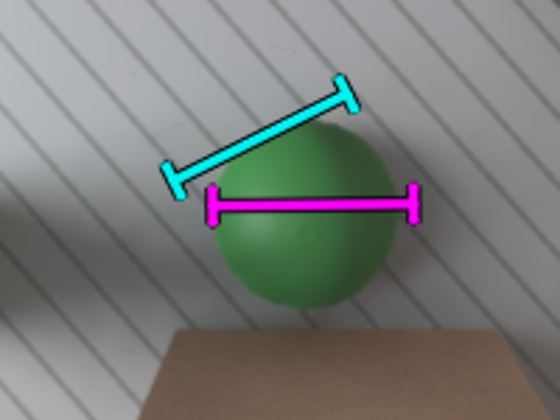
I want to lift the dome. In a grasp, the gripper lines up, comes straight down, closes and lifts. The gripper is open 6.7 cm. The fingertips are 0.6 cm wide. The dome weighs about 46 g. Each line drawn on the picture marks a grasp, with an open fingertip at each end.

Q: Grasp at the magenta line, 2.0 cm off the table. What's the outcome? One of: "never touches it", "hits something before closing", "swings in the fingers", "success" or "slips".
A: slips
